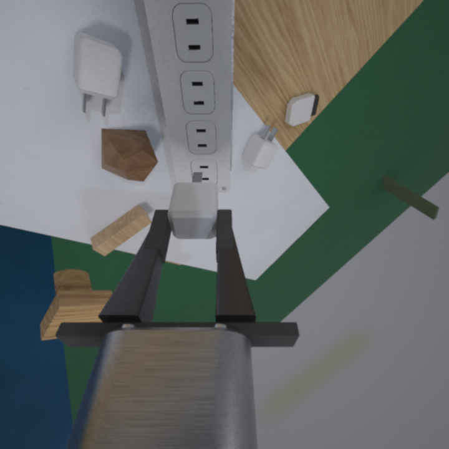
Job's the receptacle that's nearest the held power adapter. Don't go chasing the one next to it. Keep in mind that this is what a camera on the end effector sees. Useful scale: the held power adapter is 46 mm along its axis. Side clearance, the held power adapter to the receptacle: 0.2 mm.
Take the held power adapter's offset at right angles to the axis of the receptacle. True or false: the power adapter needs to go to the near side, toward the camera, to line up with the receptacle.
True
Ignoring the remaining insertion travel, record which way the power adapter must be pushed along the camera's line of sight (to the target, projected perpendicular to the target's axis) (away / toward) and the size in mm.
Toward, 7.7 mm
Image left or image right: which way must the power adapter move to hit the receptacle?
Image left
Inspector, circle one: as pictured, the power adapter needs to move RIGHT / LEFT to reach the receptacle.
Left
